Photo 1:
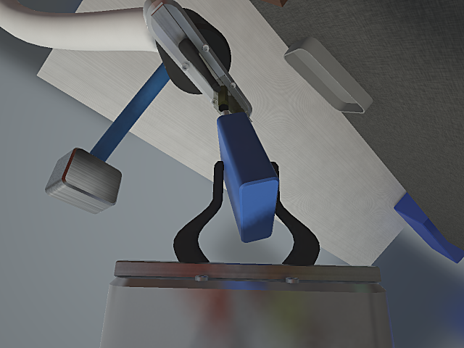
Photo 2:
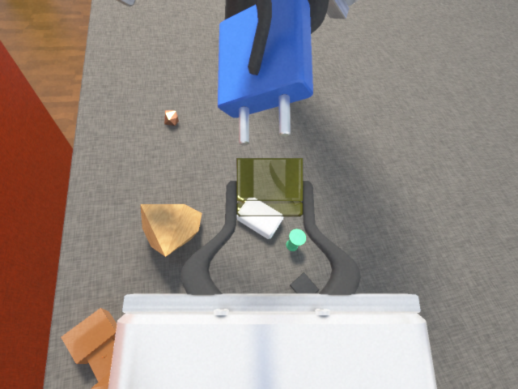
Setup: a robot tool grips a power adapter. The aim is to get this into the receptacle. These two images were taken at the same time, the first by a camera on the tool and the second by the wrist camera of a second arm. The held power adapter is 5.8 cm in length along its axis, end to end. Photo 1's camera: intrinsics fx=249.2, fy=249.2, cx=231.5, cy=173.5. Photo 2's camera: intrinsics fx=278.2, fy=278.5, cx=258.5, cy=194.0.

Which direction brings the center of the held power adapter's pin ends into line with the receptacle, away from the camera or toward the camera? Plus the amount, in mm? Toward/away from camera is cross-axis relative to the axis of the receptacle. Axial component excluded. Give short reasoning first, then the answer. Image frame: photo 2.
Photo 2: tip at (263, 139), receptacle at (269, 158)
Photo 1: tip at (226, 128), receptacle at (233, 119)
Let g be the gap along the axis, d the offset away from photo 2's camera, and s the offset to the right in photo 2
s ≈ -2.4 mm
In photo 2 it looks 7.6 mm out along the axis: 1.0 g - 0.08 d = 7.6
In photo 1 it looks -3.9 mm across the axis (right is positive): 0.89 d + 0.46 s = -3.9
Solving: g = 7.3 mm, d = -3.1 mm
So: 3.1 mm away
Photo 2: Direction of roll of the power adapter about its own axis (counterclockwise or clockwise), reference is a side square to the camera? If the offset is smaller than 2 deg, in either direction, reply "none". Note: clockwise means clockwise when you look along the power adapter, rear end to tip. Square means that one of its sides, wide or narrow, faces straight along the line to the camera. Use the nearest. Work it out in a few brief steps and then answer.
Across its tip, its midline runs from (239, 145) to (289, 134)
Square to the camera, that would run from (235, 140) to (292, 139)
So it's rolled about 29° clockwise
So: clockwise
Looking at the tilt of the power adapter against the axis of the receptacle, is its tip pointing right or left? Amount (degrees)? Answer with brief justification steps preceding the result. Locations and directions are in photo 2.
Tip at (263, 139)
30 mm back along its center line: (263, 72)
If it were straight, that would be at (263, 63)
The difference has a component of 0.8 px left
At about 2.43 px/mm, that's 0.8 / 2.43 = 0.3 mm
Its rear end leans asin(0.3 / 30) = 1° that way, so its tip points right
So: 1 deg right
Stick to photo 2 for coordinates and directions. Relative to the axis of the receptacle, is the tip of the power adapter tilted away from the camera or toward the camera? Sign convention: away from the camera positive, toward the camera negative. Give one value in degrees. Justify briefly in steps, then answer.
Tip at (263, 139)
30 mm back along its center line: (263, 72)
If it were straight, that would be at (263, 63)
The difference has a component of 6.6 px away from the camera
At about 0.97 px/mm, that's 6.6 / 0.97 = 6.8 mm
Its rear end leans asin(6.8 / 30) = 13° that way, so its tip points toward the camera
So: -13
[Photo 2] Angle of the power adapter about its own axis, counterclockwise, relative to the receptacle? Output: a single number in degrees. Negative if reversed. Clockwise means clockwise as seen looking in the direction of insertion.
-30
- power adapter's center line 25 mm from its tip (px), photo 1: (237, 159)
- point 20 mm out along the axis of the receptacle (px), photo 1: (234, 146)
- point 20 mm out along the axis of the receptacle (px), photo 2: (269, 110)
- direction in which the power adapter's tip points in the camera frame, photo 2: [0.00, 0.98, -0.18]
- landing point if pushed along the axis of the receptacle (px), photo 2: (263, 158)
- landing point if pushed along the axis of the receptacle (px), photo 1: (226, 119)
